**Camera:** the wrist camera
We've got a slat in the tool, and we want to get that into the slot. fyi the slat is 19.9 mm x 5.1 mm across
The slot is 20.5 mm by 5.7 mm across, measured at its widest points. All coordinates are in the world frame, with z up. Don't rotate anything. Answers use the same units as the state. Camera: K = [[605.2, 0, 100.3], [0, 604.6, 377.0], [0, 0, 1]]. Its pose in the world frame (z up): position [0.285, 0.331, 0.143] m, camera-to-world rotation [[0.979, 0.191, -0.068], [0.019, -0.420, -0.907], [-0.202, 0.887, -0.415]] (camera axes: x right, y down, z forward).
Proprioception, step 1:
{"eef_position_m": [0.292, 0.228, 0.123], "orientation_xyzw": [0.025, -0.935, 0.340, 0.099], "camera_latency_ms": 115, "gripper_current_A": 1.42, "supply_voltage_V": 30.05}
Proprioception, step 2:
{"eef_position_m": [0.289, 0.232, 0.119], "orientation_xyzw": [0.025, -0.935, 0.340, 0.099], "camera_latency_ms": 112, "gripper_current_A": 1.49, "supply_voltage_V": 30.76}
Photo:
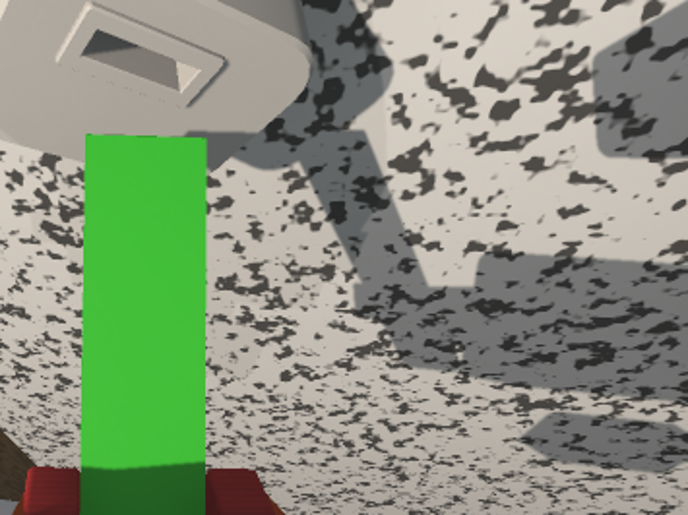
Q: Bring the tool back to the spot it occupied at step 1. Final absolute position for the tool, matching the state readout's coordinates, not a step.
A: [0.292, 0.228, 0.123]
